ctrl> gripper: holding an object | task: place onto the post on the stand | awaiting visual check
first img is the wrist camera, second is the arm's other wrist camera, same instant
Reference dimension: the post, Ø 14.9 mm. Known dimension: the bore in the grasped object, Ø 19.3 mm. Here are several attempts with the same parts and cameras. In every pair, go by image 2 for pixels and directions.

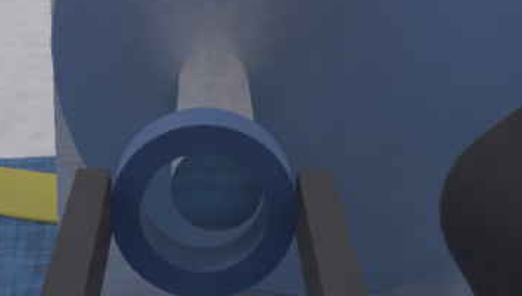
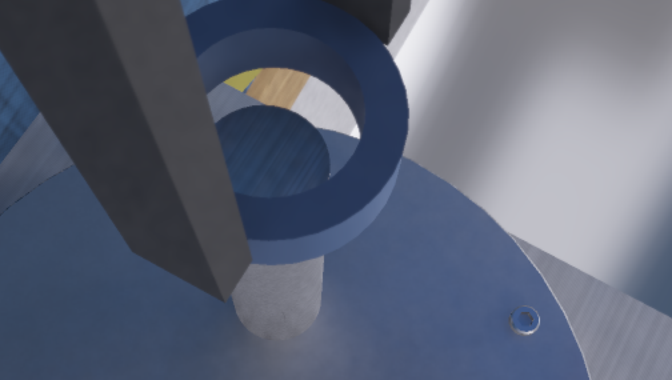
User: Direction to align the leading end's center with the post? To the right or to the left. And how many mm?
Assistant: Left, 1.3 mm
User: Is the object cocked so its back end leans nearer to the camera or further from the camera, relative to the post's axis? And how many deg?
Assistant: 0 degrees
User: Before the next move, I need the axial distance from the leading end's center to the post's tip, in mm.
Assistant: 1.3 mm

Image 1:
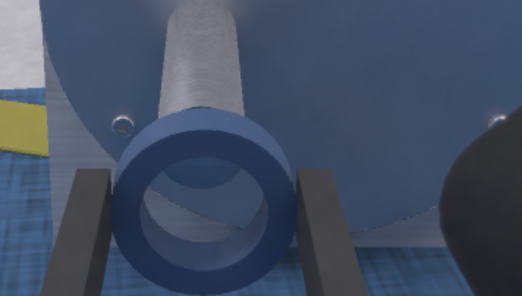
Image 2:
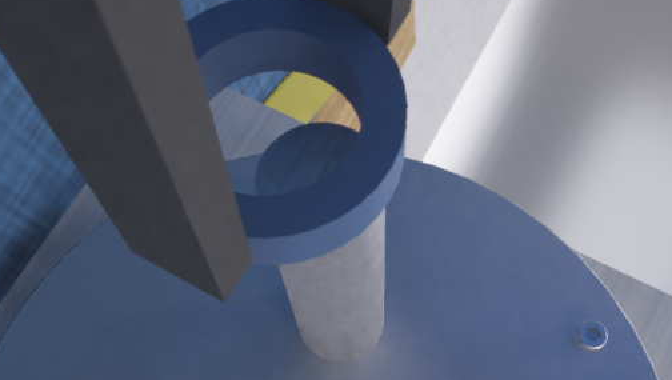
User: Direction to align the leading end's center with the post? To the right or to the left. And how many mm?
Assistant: Right, 4.1 mm
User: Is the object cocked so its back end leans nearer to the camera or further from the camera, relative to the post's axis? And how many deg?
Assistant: Nearer, 1 degree
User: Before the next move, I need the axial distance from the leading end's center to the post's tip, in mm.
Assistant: 4.0 mm

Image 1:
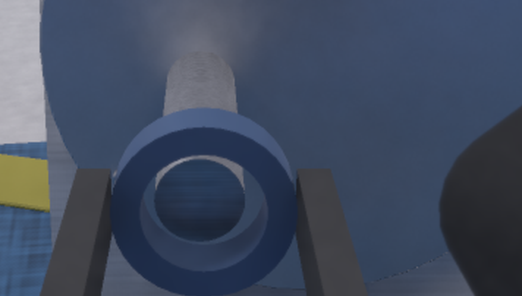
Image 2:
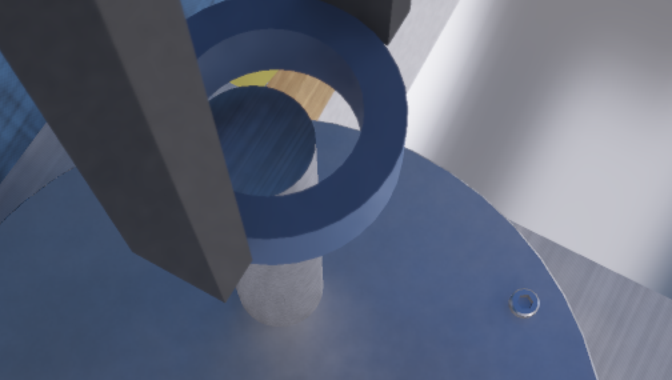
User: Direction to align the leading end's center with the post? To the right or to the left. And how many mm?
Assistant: Left, 2.5 mm
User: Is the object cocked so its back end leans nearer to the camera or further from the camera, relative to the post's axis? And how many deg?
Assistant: 0 degrees
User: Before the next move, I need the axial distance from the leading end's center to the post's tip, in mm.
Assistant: 3.6 mm

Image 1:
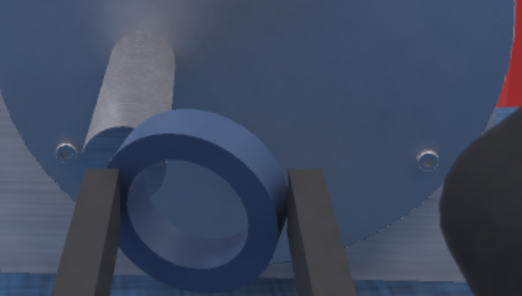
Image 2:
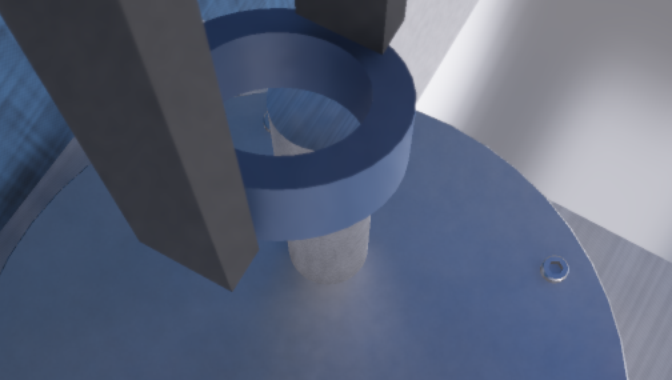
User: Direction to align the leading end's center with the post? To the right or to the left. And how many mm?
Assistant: Right, 5.6 mm
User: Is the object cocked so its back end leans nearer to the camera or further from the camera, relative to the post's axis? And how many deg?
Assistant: Further, 18 degrees
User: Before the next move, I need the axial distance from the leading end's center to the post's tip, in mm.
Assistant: 12.0 mm

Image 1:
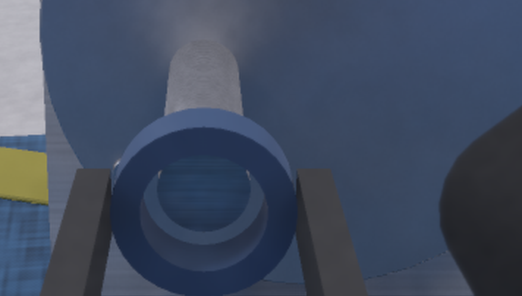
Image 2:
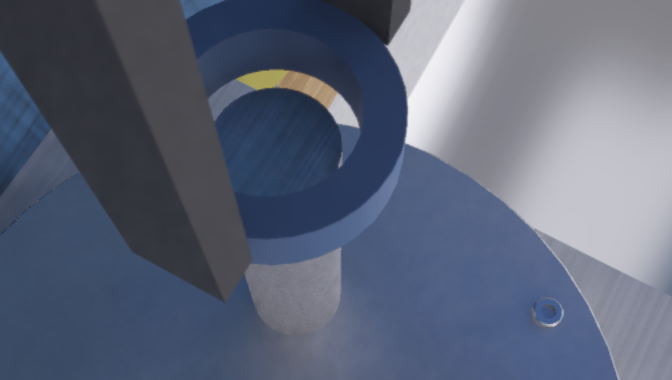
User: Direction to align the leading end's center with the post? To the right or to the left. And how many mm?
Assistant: 0.0 mm
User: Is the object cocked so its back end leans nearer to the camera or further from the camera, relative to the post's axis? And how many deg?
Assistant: 0 degrees
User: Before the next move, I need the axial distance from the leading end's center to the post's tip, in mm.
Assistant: 0.2 mm

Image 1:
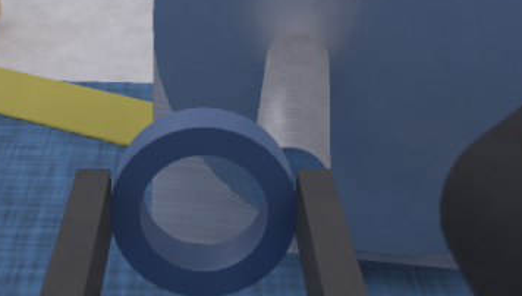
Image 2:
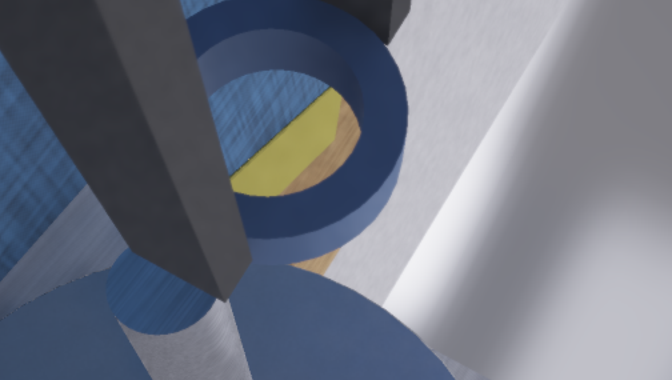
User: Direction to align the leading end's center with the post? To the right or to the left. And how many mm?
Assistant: Left, 17.1 mm
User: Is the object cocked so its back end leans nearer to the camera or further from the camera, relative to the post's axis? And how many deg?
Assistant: Nearer, 9 degrees
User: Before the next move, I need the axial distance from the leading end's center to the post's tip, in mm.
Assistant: 21.0 mm
